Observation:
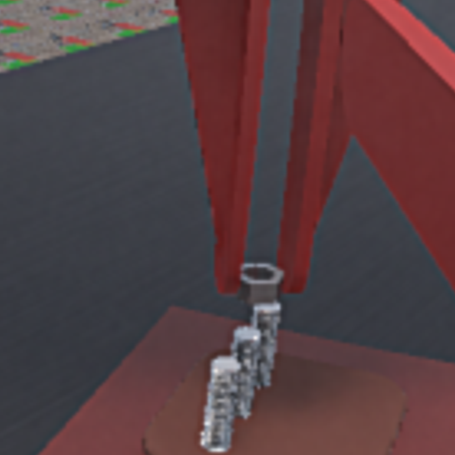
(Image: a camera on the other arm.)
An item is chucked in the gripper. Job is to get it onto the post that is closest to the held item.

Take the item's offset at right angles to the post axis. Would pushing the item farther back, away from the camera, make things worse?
No
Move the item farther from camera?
Yes
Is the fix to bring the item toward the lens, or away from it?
Away from the lens, 3.9 mm.
